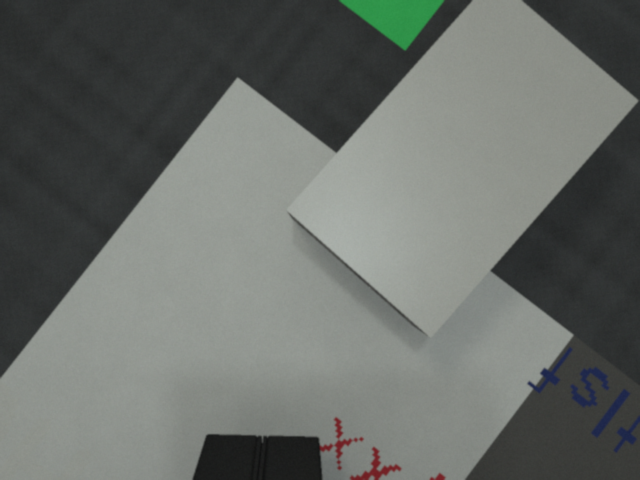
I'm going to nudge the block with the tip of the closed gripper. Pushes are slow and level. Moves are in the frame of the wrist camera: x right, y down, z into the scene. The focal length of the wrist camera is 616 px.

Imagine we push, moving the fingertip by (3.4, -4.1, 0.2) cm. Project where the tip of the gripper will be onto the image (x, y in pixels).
(454, 246)

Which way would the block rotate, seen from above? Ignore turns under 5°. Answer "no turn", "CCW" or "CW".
CCW
